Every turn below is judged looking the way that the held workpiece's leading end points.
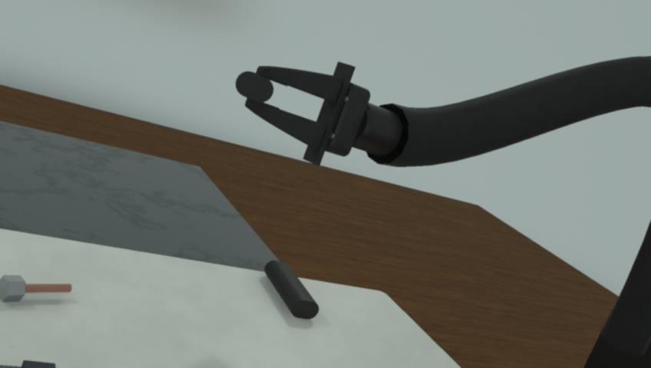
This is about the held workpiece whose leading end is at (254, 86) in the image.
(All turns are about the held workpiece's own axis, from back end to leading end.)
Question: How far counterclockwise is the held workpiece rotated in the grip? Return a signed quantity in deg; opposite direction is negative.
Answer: 3
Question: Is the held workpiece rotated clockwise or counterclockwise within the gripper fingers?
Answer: Counterclockwise
